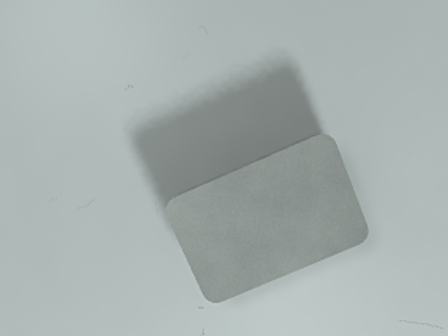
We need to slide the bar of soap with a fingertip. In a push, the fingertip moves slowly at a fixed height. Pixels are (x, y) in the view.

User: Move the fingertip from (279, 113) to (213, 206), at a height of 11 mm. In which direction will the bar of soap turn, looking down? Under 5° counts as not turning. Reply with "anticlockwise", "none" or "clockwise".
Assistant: anticlockwise
